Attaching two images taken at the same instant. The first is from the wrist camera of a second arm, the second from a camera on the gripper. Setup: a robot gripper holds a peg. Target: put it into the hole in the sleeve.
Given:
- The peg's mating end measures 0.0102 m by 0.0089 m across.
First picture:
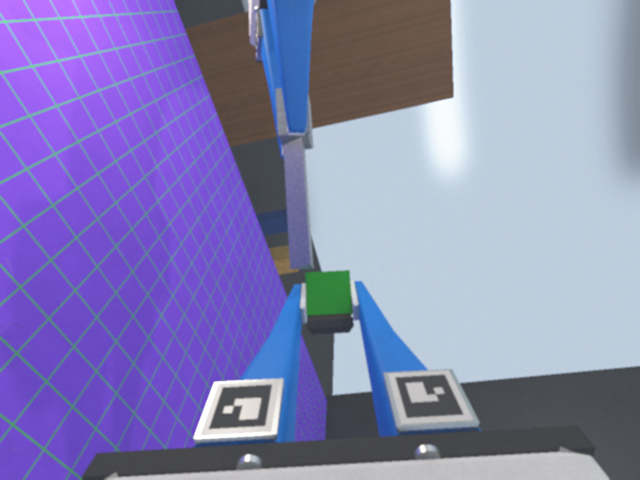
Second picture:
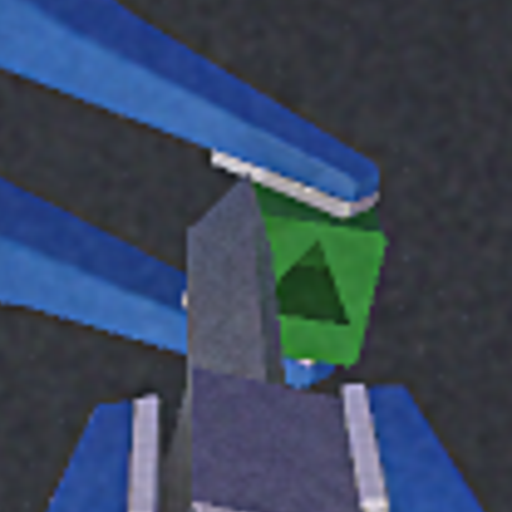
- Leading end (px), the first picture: x=304, y=267
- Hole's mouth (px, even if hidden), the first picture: x=327, y=275
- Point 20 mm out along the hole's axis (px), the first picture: x=325, y=230
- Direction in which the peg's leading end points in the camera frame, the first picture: [0.08, 0.96, -0.26]
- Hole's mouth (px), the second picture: x=306, y=291
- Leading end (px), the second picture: x=236, y=217
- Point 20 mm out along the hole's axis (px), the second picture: x=323, y=370
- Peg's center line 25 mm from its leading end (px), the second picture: x=241, y=304
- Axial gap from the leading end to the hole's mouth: 1.5 mm
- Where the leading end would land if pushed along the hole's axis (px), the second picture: x=235, y=212
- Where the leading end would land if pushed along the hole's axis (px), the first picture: x=304, y=271
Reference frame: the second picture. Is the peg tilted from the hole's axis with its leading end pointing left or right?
Right
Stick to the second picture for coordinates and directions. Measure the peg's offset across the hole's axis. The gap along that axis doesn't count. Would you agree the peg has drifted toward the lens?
Yes
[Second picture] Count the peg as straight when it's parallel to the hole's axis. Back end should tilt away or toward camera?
away
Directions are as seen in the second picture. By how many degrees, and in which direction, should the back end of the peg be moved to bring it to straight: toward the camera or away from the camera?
2°, away from the camera
